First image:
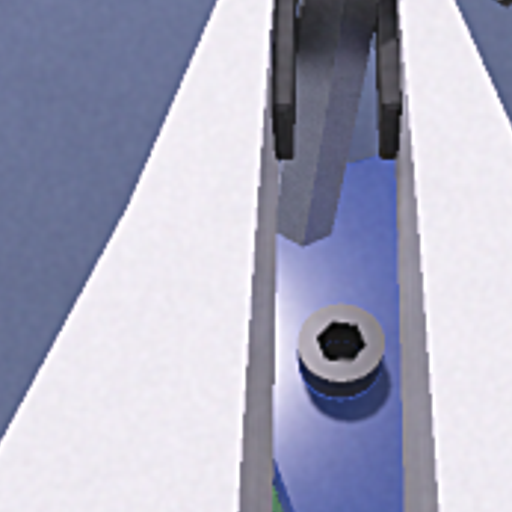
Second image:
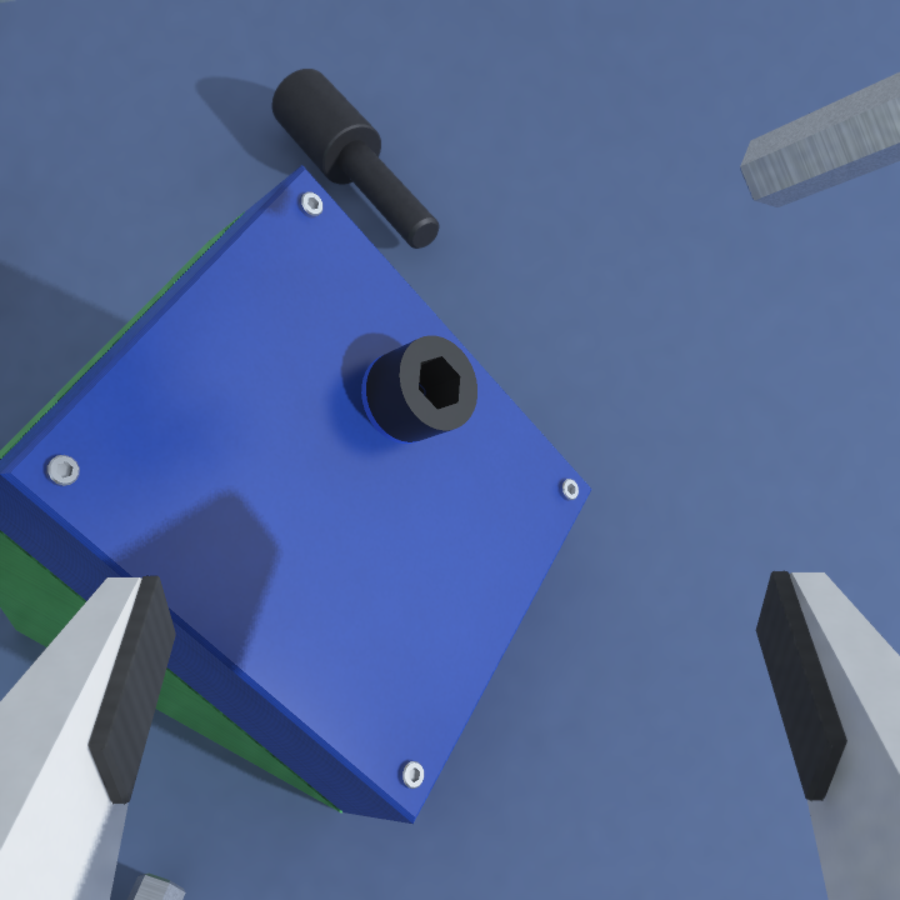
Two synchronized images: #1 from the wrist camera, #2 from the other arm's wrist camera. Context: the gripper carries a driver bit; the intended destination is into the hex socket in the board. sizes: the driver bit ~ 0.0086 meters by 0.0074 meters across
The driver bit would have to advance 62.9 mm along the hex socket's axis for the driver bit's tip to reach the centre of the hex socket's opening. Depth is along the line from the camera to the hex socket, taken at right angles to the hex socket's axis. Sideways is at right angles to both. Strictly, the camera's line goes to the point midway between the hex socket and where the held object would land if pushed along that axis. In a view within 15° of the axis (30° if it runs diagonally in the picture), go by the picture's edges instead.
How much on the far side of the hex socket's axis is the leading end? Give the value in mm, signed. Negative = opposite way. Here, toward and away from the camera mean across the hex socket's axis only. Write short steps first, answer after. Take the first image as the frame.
The first image: leading end at (302, 221), hex socket at (341, 342)
The second image: leading end at (760, 175), hex socket at (439, 382)
Let g be the gap along the axis, d the offset away from the first image's camera, and s the offset to the right in the first image
s ≈ -6.4 mm
In the first image it looks 15.8 mm out along the axis: 0.37 g + 0.93 d + 0.04 s = 15.8
In the second image it looks 44.9 mm out along the axis: 0.65 g + 0.07 d - 0.76 s = 44.9
Solving: g = 62.4 mm, d = -7.6 mm
Answer: -7.6
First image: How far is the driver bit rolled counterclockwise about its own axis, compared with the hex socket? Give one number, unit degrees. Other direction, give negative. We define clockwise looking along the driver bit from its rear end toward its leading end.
-20
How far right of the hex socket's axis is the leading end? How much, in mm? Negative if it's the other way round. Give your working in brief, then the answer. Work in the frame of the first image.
Leading end at (302, 221), hex socket at (341, 342)
Gap along the axis ≈ 62.9 mm
Pushed straight in, it lands at (305, 380)
Its miss has a component of 35.0 px left
Scale that way ≈ 5.48 px/mm
Offset = 35.0 / 5.48 = 6.4 mm
Answer: -6.4
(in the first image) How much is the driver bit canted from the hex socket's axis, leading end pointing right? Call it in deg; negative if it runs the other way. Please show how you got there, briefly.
Leading end at (302, 221)
30 mm back along its center line: (325, 83)
If it were straight, that would be at (301, 90)
The difference has a component of 23.8 px right
At about 9.17 px/mm, that's 23.8 / 9.17 = 2.6 mm
Its rear end leans asin(2.6 / 30) = 5° that way, so its leading end points left
Answer: -5
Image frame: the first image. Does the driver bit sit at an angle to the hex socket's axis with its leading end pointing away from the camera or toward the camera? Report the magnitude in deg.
2 degrees toward
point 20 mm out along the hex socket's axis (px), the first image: (344, 299)
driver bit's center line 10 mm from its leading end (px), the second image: (833, 145)
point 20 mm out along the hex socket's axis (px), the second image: (519, 350)
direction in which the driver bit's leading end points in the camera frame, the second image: [-0.56, 0.12, 0.82]
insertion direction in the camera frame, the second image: [-0.61, 0.19, 0.77]
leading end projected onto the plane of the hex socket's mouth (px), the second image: (444, 325)
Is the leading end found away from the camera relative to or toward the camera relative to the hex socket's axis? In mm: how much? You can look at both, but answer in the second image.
6.0 mm away
